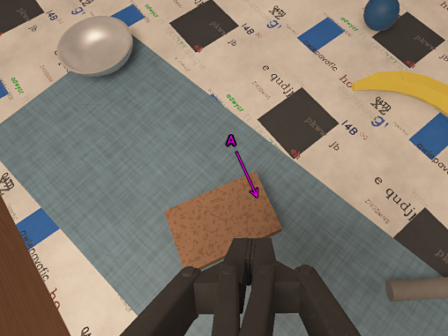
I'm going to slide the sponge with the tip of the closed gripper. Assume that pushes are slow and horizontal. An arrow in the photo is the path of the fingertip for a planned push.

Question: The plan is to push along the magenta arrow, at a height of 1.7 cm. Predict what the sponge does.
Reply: It slides, and turns clockwise by about 30° (seen from above).
